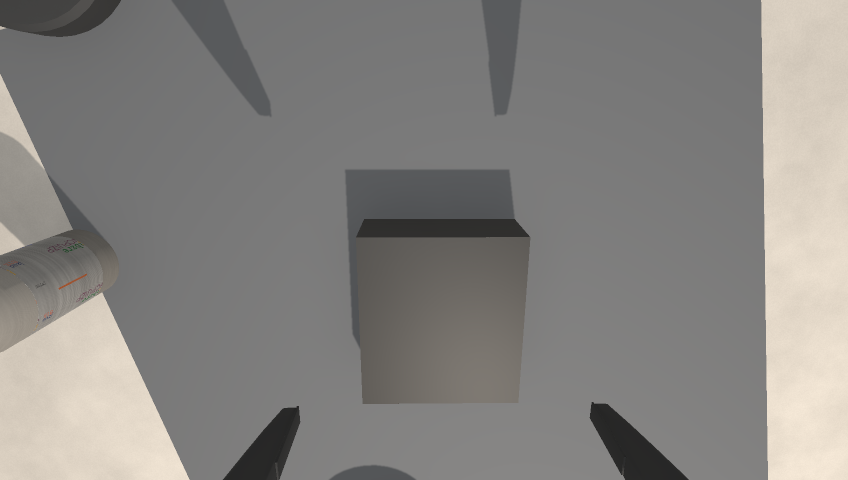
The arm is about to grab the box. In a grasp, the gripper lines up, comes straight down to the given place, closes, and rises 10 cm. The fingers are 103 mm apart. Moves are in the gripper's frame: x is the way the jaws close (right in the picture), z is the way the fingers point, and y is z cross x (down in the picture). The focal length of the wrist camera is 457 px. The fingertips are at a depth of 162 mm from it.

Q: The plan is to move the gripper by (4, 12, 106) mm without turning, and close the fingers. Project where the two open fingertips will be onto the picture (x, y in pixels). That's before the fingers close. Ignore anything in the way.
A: (352, 312) and (528, 310)

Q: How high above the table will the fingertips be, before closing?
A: 20 mm

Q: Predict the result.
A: It's held firmly, and lifts cleanly.

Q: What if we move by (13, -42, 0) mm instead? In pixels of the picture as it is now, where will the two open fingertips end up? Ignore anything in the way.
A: (328, 303) and (642, 300)
